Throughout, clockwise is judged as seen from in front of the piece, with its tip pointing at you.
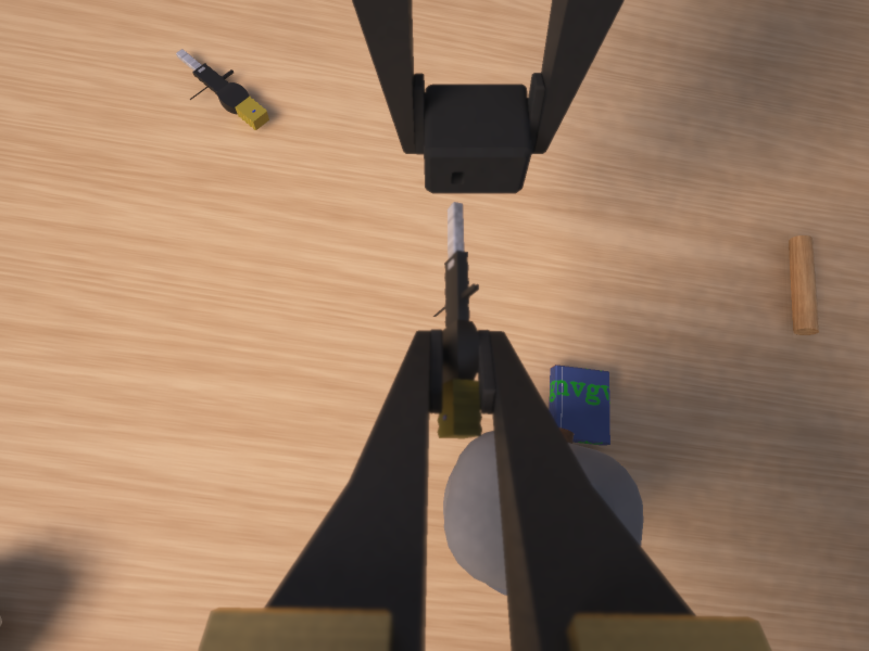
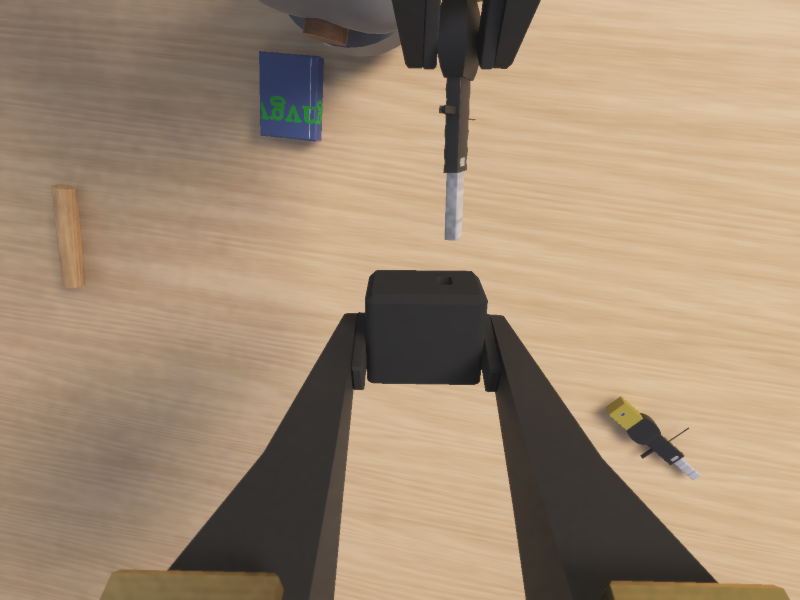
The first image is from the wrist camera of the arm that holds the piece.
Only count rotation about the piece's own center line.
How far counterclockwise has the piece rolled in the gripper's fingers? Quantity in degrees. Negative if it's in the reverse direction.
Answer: +20.5
